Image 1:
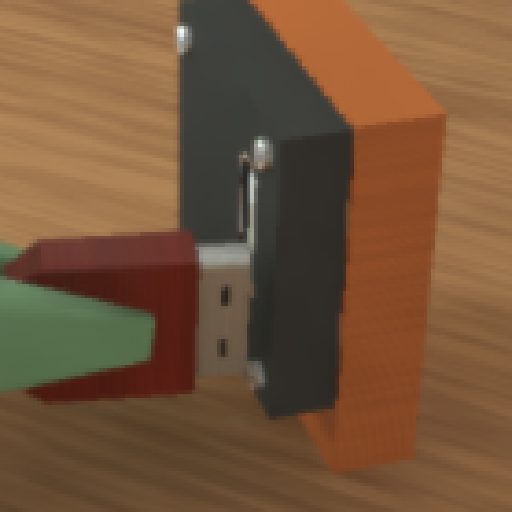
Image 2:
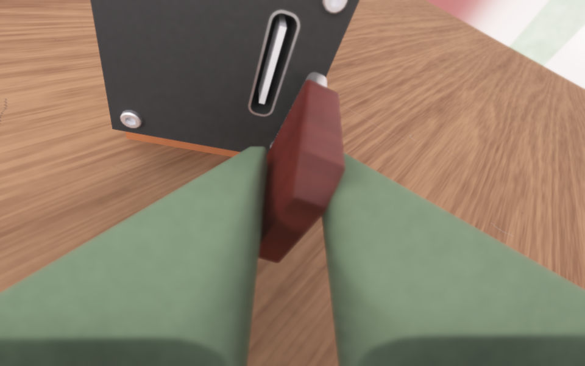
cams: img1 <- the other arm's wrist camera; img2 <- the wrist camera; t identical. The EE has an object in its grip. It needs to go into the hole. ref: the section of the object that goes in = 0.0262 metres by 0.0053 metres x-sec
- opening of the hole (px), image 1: (246, 230)
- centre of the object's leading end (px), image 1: (246, 309)
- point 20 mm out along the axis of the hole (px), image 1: (131, 248)
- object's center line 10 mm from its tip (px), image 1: (186, 313)
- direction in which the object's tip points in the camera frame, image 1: [0.99, -0.06, 0.09]
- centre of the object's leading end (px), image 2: (297, 114)
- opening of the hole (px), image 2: (271, 70)
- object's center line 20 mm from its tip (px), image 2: (292, 162)
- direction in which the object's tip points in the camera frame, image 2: [0.07, -0.72, 0.69]
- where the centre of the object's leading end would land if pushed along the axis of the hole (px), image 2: (296, 108)
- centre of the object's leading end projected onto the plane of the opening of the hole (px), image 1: (264, 306)
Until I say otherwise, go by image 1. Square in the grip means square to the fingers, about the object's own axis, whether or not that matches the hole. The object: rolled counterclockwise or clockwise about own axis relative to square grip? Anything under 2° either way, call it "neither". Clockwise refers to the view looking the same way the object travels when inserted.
clockwise
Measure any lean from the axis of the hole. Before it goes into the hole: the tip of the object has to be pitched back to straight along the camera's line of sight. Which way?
Away from the lens
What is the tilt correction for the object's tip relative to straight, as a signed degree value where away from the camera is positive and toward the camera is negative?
+7.5°
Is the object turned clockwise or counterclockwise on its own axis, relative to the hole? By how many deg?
6.3° clockwise
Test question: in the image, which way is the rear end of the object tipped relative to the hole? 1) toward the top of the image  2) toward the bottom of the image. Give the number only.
1
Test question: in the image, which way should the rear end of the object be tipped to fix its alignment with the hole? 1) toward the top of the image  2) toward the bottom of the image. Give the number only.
2
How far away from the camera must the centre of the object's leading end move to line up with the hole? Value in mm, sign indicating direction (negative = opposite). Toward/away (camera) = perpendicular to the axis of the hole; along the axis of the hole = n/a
3
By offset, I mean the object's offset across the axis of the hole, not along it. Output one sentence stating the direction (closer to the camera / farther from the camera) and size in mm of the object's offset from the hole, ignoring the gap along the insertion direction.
The object is 3 mm closer to the camera.
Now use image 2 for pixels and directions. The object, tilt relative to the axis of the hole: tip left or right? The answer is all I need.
right
